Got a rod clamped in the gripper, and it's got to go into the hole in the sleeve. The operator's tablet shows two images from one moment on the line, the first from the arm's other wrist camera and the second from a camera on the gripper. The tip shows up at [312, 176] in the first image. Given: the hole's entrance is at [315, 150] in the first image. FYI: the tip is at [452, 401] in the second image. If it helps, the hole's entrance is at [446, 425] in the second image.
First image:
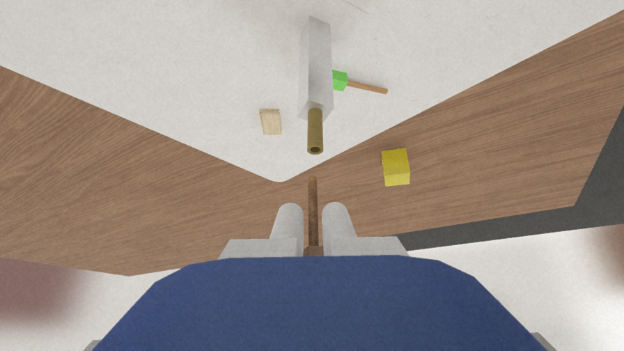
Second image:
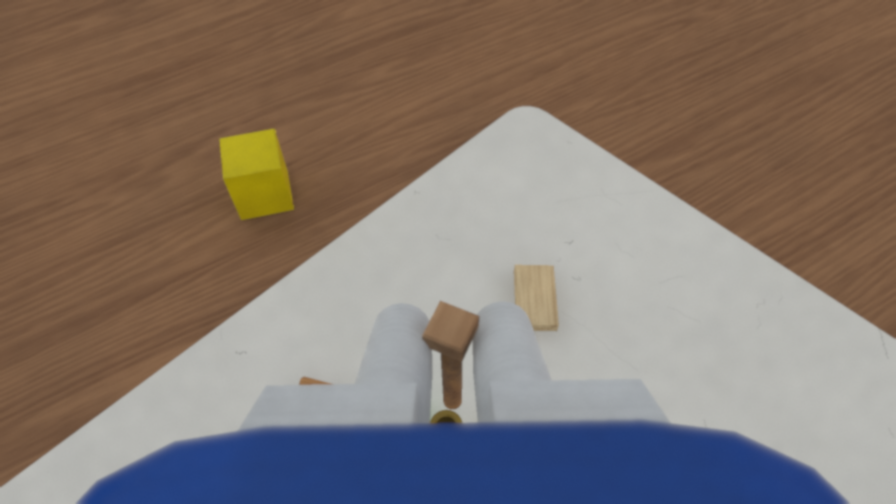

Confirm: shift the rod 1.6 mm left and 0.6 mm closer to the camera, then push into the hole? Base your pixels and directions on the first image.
No. That move goes the wrong way. Shift the rod 1.6 mm right and 0.6 mm closer to the camera. Then guide it straight in.
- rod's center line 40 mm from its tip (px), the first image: [313, 248]
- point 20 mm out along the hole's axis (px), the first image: [315, 180]
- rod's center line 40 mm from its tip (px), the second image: [451, 337]
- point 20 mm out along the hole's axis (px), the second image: [446, 399]
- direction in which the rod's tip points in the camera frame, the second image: [0.01, 0.53, 0.85]
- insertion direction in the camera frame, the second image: [-0.01, 0.56, 0.83]
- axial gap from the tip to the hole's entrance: 17.0 mm
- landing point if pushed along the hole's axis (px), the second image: [451, 423]
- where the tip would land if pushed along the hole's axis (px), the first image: [312, 150]

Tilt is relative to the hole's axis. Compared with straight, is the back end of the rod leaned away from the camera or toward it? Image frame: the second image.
Toward the camera

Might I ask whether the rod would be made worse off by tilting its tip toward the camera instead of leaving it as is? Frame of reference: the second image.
No
